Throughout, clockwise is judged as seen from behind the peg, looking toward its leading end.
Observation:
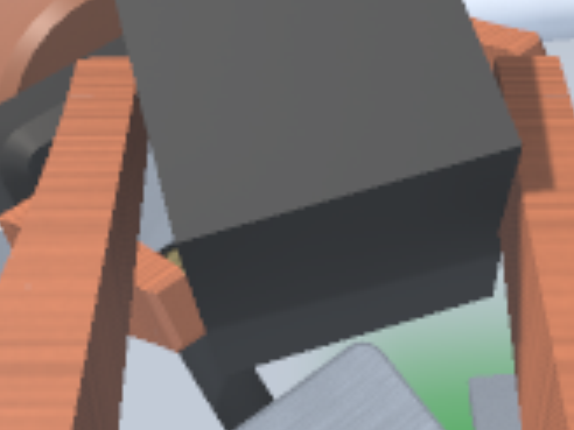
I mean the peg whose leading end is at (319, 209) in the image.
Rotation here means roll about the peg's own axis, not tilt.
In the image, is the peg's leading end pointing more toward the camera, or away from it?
Away
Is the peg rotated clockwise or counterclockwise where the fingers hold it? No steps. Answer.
Counterclockwise
